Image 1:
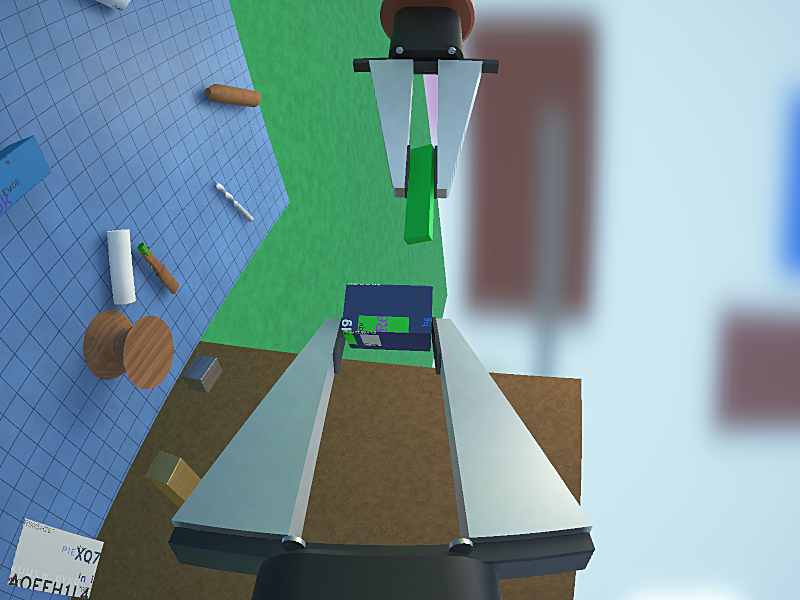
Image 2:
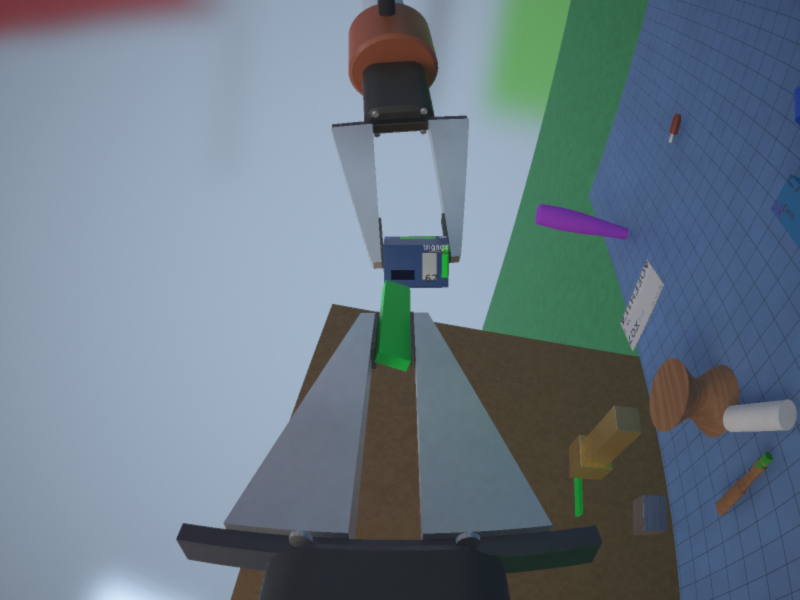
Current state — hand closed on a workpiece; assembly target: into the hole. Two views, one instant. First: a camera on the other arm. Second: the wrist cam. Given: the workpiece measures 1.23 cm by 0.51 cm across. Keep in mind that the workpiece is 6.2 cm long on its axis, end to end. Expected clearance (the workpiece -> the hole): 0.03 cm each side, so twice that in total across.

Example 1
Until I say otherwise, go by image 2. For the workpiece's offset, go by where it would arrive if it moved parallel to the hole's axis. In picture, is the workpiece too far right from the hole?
No

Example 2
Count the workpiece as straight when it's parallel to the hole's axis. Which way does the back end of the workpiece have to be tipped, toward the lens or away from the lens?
Toward the lens

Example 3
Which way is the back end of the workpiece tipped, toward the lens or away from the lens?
Away from the lens

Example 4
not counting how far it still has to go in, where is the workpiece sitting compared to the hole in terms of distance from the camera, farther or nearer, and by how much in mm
nearer, 3.0 mm

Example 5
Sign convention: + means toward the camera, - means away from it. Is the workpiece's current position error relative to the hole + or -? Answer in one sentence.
The error is +.

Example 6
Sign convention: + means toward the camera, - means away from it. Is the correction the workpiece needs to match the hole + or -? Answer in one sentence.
The correction is -.

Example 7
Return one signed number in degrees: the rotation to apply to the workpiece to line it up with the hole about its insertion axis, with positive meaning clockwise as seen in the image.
-20.2

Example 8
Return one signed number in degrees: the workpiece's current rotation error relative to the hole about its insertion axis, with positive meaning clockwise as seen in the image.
20.2

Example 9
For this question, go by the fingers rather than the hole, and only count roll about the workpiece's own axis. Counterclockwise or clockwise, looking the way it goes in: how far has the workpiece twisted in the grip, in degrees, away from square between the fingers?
clockwise, 20.2 degrees

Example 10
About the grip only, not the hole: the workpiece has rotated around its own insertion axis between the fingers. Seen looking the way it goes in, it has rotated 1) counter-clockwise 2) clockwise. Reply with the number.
2

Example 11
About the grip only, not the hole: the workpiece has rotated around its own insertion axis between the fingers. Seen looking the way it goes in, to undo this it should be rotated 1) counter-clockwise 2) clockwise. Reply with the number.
1
